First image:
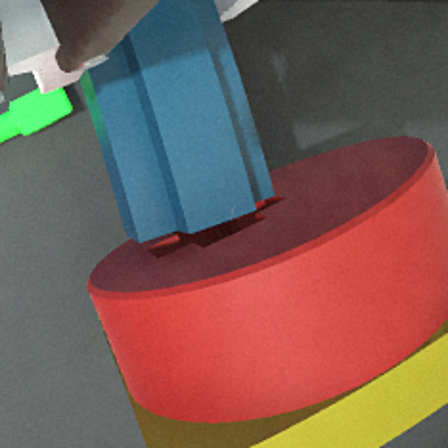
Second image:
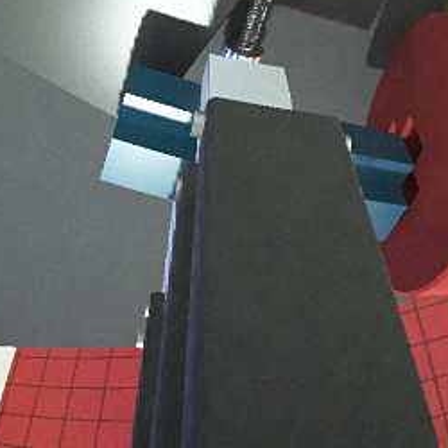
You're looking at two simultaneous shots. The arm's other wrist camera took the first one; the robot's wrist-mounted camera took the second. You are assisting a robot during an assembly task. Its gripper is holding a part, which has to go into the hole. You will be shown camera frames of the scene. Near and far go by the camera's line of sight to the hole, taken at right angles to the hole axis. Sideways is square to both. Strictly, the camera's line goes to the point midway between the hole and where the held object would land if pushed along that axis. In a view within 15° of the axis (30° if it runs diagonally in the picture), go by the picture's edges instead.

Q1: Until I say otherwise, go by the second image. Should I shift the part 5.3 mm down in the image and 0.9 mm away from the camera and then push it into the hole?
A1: Not yet. That move goes the wrong way. Tilt the part's back end 5° down in the image and 4° away from the camera, pivoting on its tip. Roll it 3° clockwise, as seen from its back end. Shift the part 5.3 mm up in the image and 0.9 mm away from the camera. Then guide it straight in.
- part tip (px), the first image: (199, 216)
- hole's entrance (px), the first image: (214, 224)
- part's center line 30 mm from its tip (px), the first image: (156, 72)
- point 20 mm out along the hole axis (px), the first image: (179, 135)
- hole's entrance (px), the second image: (396, 170)
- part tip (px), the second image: (383, 188)
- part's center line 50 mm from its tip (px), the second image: (206, 149)
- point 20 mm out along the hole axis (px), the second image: (329, 163)
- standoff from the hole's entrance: 3.7 mm
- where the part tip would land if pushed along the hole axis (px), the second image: (395, 189)
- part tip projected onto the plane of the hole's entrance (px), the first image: (205, 233)

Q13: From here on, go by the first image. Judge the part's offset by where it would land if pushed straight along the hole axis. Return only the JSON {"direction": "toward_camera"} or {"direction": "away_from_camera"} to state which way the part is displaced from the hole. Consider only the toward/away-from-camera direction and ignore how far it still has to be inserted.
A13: {"direction": "toward_camera"}

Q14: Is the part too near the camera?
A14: Yes
